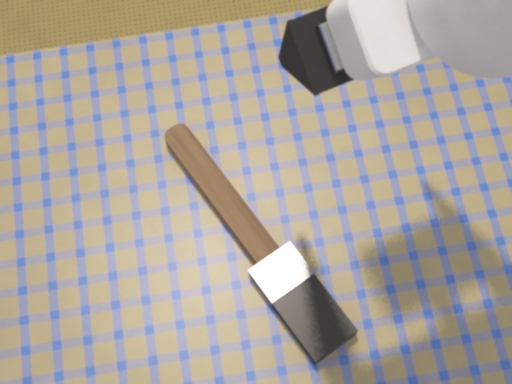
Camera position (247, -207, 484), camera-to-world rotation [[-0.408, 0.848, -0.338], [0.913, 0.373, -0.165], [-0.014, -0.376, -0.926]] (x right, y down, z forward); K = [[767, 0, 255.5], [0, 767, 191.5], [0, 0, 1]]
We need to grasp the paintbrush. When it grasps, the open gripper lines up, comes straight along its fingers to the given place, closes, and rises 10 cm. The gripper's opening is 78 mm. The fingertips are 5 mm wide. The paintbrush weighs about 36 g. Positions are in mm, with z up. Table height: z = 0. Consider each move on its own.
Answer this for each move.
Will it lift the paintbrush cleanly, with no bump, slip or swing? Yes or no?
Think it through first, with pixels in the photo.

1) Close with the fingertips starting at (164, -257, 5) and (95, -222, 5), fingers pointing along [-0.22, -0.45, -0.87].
Open fingertips: (247, 337) and (341, 261)
Their height above the table: 5 mm
Way in: clear.
The fingers overlap it by 9 mm from their tips.
Width at the pads: 33 mm
Once gripped, the pads press on it about 5° from head-on.
Weight: about 36 g
Center of mass: (261, 248)
The pads can hold that.
Answer: Yes

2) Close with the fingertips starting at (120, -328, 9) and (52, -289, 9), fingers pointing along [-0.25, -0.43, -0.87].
Open fingertips: (176, 230) and (272, 166)
Their height above the table: 9 mm
Way in: clear.
The fingers overlap it by 5 mm from their tips.
Width at the pads: 17 mm
Once gripped, the pads press on it head-on.
Weight: about 36 g
Center of mass: (261, 248)
The pads can hold that.
Answer: Yes

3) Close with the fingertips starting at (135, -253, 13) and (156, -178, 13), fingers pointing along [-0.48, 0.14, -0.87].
Open fingertips: (271, 295) and (371, 375)
Their height above the table: 13 mm
Way in: a finger hits the paintbrush at (268, 297).
Answer: No
